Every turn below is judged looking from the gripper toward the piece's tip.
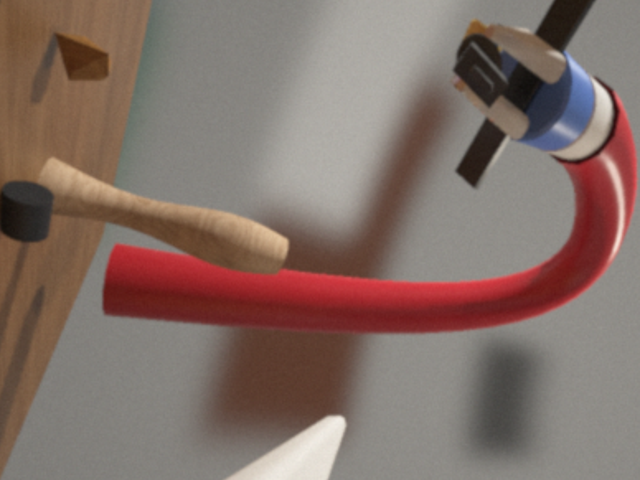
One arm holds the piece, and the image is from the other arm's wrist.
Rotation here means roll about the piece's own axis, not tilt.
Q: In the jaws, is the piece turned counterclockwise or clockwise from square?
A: counterclockwise
